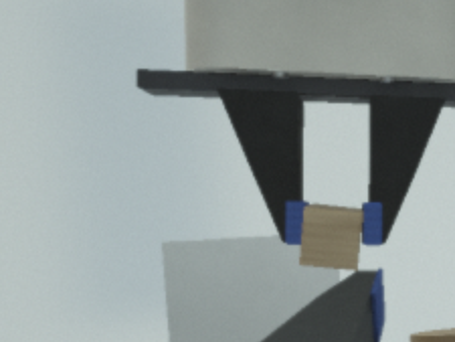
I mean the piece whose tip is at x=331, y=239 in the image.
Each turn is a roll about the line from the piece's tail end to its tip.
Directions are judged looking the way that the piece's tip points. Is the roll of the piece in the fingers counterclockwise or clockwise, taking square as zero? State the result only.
Counterclockwise
